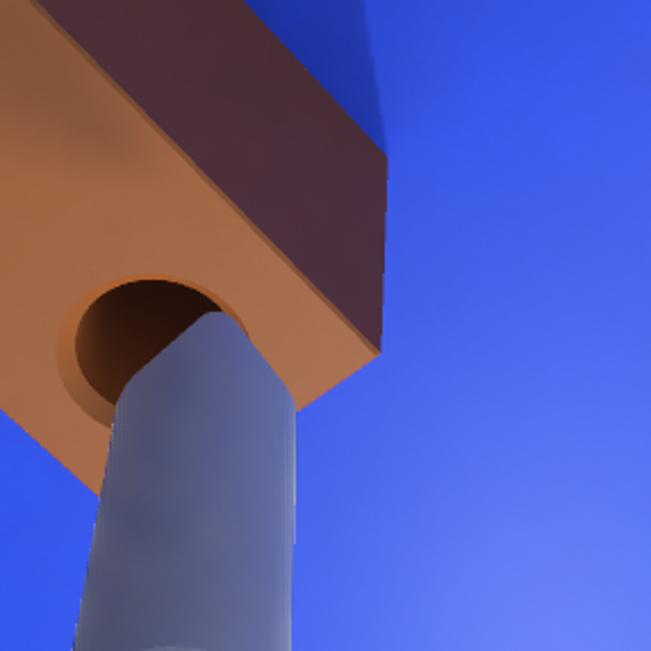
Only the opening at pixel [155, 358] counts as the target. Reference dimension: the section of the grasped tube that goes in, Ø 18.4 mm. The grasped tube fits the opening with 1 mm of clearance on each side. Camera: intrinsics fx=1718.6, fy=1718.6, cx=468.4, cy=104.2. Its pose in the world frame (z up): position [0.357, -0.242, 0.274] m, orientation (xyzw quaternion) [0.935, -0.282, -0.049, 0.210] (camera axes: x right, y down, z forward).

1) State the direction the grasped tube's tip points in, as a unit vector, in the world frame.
[-0.01, 0.06, -1.00]

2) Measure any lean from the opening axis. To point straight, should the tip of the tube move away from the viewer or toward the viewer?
away

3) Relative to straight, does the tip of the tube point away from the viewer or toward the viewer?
toward

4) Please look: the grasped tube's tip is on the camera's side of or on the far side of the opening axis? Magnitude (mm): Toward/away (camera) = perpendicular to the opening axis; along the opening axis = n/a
17.9 mm to the camera's side

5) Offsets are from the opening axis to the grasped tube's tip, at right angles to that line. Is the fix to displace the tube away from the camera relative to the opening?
Yes

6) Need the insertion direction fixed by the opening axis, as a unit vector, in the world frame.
[0.00, 0.00, -1.00]

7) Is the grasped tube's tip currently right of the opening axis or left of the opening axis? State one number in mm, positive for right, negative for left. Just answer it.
6.2

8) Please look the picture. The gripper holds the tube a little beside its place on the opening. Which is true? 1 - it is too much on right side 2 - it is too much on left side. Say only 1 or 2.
1

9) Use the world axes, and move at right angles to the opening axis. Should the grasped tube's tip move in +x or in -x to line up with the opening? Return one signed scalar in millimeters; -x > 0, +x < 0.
17.4

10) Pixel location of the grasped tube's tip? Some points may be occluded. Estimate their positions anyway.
(216, 328)

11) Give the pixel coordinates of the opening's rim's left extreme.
(73, 342)

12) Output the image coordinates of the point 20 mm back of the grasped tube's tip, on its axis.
(204, 443)

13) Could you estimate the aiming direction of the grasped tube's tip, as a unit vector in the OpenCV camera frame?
[-0.07, -0.46, 0.89]

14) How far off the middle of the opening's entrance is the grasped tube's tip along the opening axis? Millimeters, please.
18.4 mm

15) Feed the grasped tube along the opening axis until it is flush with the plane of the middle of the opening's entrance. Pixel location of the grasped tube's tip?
(232, 246)
